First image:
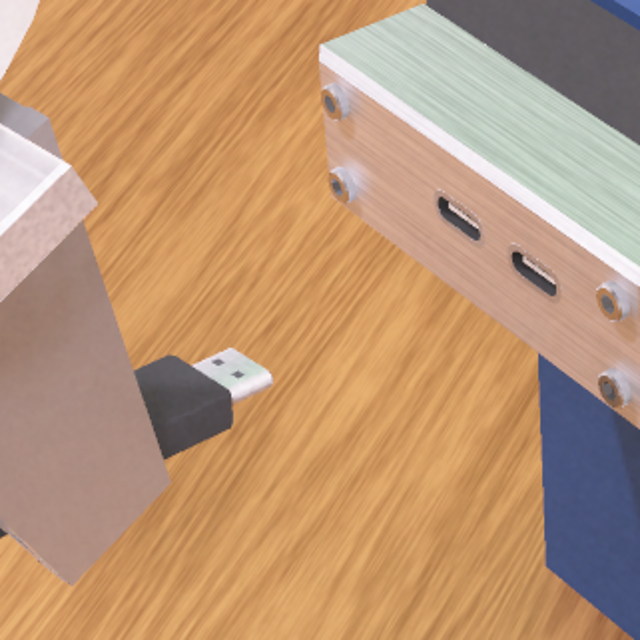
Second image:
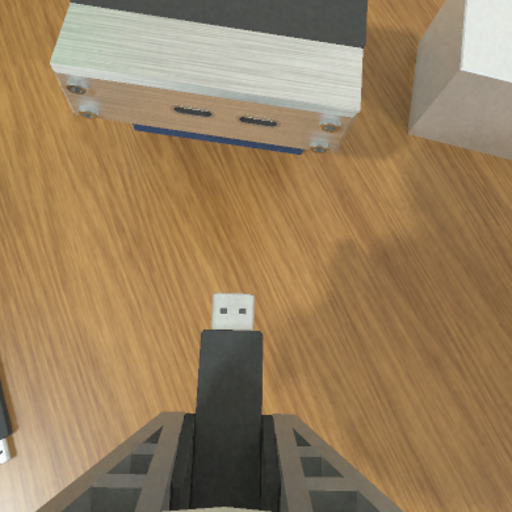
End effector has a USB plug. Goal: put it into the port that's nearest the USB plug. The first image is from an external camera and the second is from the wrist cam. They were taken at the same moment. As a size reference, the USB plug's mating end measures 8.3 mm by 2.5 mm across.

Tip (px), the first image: [251, 367]
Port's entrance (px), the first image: [534, 273]
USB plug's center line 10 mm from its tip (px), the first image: [181, 399]
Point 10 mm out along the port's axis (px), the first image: [468, 303]
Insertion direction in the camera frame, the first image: [0.78, -0.40, 0.49]
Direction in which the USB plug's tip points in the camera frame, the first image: [0.71, -0.38, 0.59]
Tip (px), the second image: [233, 294]
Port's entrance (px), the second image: [258, 121]
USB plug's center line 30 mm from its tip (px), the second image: [226, 476]
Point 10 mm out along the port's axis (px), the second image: [252, 160]
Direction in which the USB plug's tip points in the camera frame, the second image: [0.02, -0.86, 0.50]
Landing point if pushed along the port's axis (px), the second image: [258, 112]
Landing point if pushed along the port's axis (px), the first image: [531, 238]
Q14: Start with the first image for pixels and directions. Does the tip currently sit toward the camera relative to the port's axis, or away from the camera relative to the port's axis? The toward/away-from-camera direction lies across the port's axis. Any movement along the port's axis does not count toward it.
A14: Toward
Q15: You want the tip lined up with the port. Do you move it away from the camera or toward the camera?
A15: Away
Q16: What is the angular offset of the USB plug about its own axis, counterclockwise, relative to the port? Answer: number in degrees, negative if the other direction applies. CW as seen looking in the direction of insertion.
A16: 3
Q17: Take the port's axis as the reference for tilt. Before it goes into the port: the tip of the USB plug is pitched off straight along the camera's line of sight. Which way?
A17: Away from the lens
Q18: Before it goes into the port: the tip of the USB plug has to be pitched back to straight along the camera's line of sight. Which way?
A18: Toward the lens
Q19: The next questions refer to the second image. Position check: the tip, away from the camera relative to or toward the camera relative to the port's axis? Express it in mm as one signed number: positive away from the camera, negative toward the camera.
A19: -5.0
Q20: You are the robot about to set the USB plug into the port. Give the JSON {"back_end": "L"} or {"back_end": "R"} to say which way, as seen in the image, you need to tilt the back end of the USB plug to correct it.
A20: {"back_end": "L"}
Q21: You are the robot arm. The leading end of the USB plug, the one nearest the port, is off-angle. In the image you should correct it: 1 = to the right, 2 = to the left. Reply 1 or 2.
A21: 1
